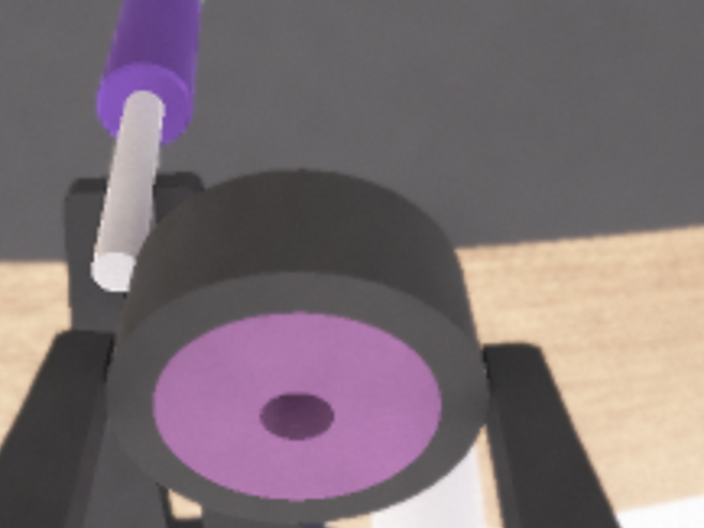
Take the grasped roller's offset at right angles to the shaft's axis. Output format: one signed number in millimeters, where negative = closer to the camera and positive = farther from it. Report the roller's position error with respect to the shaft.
2.5
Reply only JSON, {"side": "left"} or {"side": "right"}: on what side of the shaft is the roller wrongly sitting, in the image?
{"side": "right"}
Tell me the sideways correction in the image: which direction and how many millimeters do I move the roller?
Left, 18.8 mm
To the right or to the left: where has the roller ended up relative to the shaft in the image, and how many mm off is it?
To the right, 18.8 mm
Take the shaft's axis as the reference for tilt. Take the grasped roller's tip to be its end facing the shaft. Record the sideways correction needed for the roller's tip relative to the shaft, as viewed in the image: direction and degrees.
Left, 3.9°
